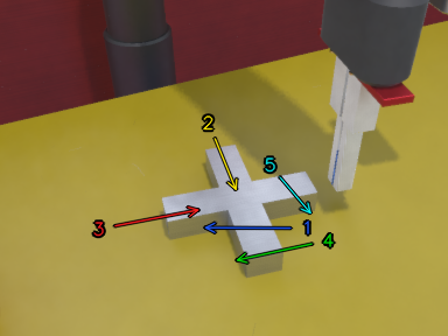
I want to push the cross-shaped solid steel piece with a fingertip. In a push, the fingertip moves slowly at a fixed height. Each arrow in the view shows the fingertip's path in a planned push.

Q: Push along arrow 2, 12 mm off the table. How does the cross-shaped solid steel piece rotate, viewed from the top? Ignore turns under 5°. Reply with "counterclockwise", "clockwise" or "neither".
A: neither
